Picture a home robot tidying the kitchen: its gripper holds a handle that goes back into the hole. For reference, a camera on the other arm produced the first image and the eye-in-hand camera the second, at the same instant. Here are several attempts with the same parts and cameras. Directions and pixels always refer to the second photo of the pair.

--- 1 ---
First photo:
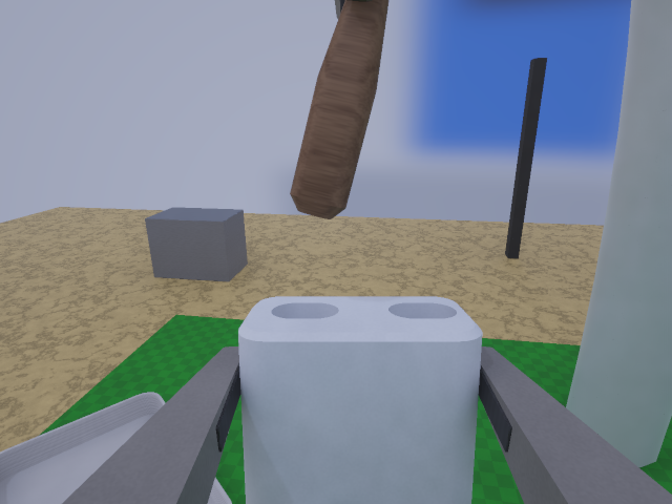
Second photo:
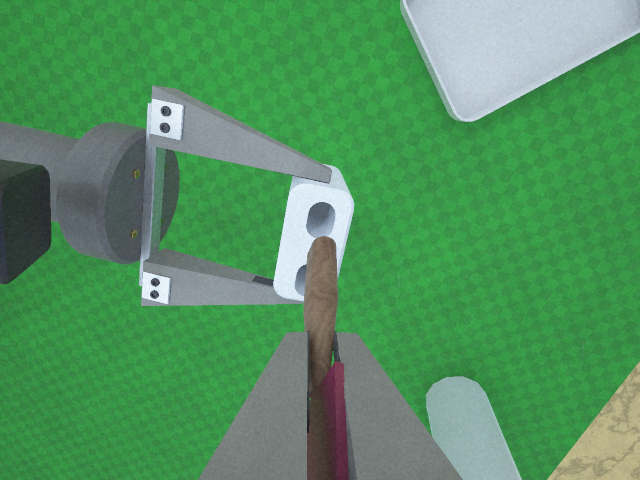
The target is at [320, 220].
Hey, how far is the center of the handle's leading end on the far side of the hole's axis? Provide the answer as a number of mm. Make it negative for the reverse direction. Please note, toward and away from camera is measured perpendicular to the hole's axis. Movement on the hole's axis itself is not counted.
2.9
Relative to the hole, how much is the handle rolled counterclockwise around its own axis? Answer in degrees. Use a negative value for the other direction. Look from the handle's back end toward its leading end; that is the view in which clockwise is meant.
-10
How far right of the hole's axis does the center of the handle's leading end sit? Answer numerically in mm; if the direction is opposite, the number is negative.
-0.7
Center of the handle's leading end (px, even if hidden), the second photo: [321, 245]
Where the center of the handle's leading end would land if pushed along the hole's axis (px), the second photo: [319, 226]
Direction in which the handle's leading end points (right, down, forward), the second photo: [0.01, -0.55, 0.83]

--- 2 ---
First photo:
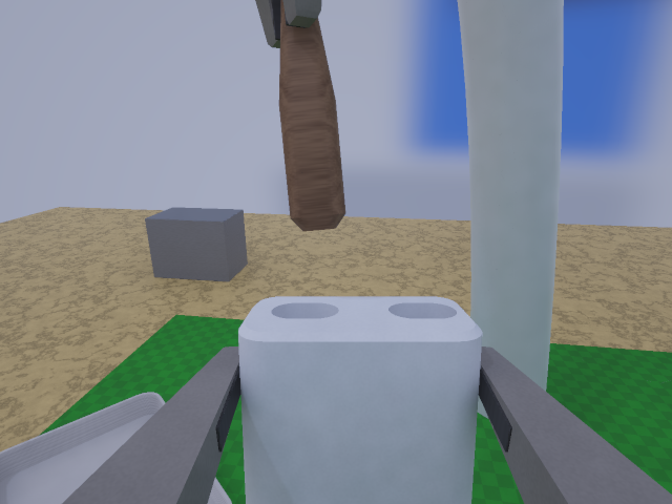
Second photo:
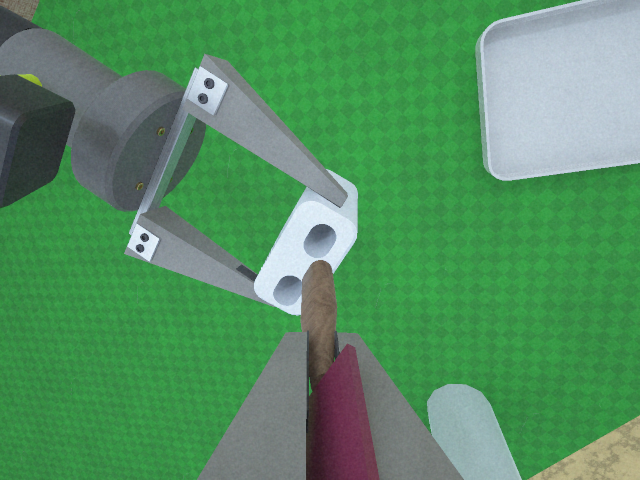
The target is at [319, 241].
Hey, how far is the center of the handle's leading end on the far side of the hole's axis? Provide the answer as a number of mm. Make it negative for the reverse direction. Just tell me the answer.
5.0
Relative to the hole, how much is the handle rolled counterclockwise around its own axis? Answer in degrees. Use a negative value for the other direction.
-1
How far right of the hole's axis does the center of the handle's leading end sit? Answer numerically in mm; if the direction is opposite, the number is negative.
2.0
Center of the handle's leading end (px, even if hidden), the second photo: [316, 272]
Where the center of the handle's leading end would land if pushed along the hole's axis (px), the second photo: [321, 251]
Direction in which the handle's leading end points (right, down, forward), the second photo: [-0.03, -0.34, 0.94]

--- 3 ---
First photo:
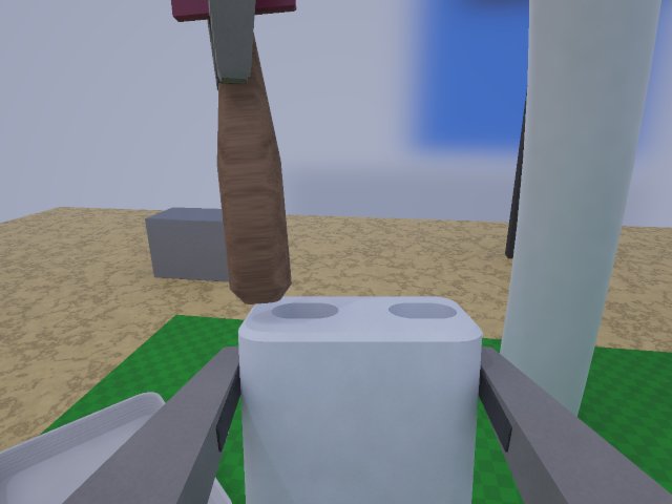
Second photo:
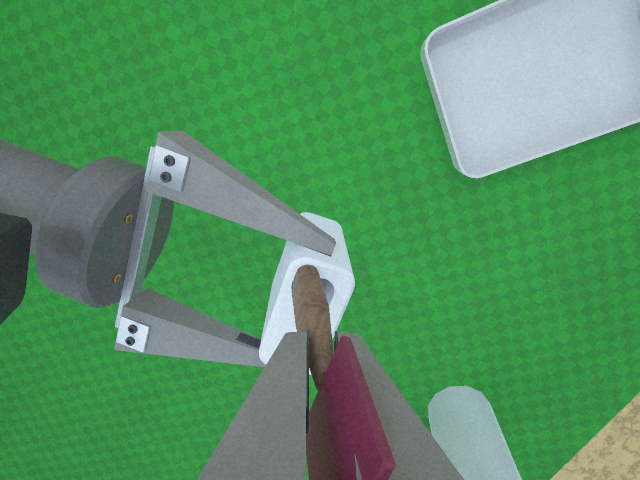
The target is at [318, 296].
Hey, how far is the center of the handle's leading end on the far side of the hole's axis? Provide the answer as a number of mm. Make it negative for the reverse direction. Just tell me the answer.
-13.1
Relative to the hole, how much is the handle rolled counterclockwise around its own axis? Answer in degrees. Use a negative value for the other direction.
-1
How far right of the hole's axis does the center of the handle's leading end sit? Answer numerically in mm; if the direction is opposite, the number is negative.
-6.3
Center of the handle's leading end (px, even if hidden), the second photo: [304, 277]
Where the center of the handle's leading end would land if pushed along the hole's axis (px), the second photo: [304, 271]
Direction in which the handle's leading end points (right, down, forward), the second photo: [-0.13, -0.29, 0.95]

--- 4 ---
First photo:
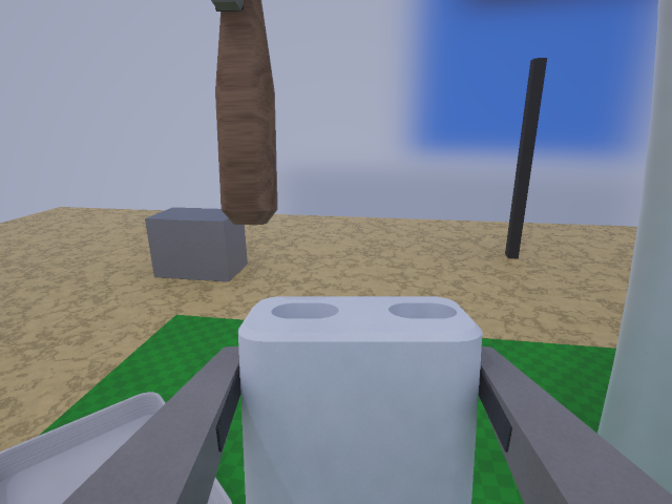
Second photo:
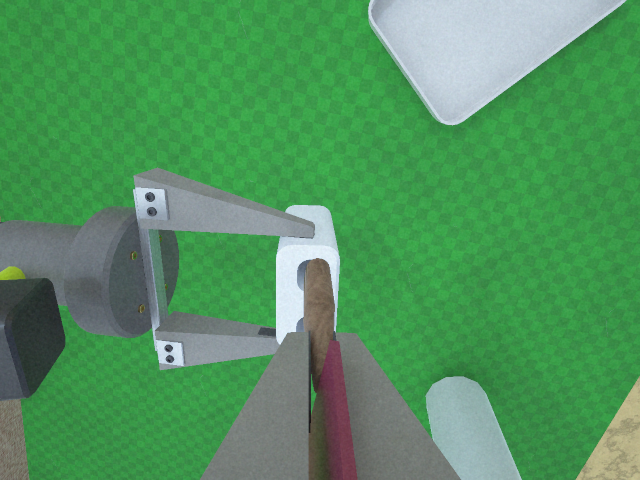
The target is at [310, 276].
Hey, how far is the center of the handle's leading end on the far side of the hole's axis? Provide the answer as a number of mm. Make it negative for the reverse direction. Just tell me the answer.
-15.4
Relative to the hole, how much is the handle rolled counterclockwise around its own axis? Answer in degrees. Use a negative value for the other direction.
-10
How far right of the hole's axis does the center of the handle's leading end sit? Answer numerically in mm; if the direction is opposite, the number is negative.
3.2
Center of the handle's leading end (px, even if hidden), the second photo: [316, 270]
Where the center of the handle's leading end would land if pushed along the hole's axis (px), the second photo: [315, 249]
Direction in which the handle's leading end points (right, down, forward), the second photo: [-0.04, -0.35, 0.94]
